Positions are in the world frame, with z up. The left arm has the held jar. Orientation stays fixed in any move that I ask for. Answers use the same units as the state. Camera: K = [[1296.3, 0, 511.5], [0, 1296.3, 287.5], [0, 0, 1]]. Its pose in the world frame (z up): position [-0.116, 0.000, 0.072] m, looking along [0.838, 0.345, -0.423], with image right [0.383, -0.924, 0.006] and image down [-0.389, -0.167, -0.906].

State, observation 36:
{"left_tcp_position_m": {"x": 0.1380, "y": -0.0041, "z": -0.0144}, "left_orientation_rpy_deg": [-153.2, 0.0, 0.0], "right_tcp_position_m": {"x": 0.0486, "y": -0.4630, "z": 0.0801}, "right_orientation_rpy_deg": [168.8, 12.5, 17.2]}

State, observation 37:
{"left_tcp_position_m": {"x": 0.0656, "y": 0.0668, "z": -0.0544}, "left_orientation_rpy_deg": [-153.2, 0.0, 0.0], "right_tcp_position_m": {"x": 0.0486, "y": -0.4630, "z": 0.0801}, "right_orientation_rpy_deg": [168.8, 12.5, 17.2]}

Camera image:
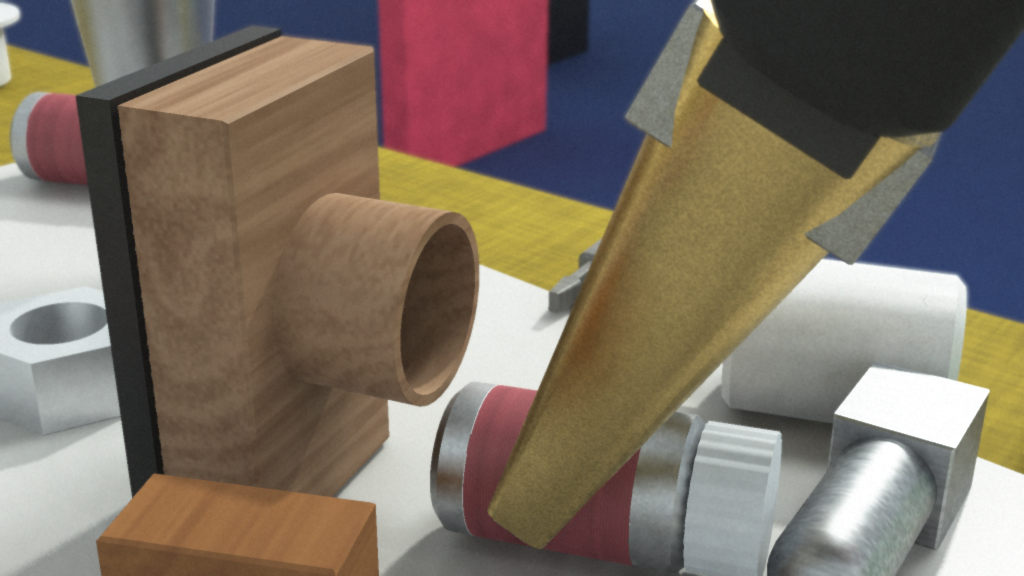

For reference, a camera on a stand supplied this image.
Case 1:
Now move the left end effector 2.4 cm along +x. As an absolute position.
{"x": 0.0896, "y": 0.0668, "z": -0.0544}
